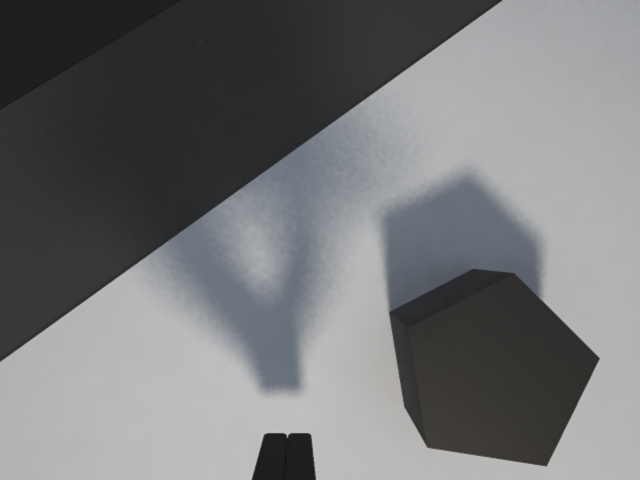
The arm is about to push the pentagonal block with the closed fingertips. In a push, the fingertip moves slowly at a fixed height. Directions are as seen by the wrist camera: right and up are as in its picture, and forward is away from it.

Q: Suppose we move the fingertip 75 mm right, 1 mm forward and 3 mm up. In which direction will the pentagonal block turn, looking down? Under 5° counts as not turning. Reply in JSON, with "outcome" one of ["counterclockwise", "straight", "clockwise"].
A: {"outcome": "counterclockwise"}

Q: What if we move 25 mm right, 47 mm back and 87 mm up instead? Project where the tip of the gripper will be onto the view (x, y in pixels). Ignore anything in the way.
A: [392, 142]

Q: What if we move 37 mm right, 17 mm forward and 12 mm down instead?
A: [401, 471]

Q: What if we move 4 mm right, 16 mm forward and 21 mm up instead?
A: [303, 376]
